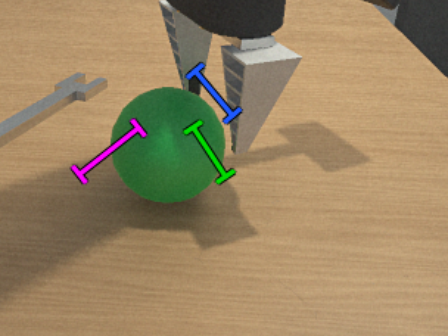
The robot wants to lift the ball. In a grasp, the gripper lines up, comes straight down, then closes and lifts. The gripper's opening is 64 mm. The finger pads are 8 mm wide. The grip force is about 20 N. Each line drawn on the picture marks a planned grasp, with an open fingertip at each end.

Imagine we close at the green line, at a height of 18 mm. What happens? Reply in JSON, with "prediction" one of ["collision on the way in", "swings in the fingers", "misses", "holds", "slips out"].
{"prediction": "collision on the way in"}
